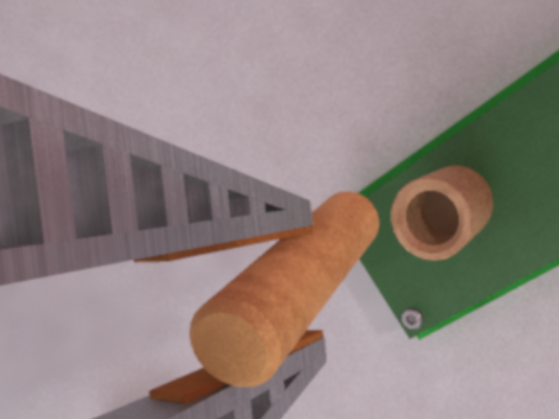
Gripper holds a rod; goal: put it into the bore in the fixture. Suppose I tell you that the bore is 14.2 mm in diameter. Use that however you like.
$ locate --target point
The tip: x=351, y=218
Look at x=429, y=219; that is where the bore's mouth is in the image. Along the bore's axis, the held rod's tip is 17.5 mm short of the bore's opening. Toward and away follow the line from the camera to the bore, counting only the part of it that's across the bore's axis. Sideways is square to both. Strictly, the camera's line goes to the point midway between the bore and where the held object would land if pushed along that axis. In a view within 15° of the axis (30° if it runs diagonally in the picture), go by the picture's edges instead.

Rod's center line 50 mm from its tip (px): x=251, y=325
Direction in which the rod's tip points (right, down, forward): [0.23, -0.29, 0.93]
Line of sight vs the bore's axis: 22°
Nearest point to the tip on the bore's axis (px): x=405, y=235
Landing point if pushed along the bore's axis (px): x=380, y=205
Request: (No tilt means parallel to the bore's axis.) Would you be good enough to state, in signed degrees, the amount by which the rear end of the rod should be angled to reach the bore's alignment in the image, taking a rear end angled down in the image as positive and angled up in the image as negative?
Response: -10°
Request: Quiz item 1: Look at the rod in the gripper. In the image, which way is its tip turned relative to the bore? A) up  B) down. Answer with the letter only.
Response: A
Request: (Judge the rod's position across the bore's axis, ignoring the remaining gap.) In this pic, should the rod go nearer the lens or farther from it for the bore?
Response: Nearer
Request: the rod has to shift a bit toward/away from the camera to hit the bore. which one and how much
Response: toward, 10 mm
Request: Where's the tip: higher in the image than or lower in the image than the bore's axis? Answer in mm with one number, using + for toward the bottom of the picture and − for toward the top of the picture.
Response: -9
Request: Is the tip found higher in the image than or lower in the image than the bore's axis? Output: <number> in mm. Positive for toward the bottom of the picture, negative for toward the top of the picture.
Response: -9
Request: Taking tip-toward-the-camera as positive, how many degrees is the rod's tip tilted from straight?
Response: -4 degrees
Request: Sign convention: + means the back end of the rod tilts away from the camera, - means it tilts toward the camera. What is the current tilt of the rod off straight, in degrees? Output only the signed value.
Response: -4
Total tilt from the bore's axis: 11°
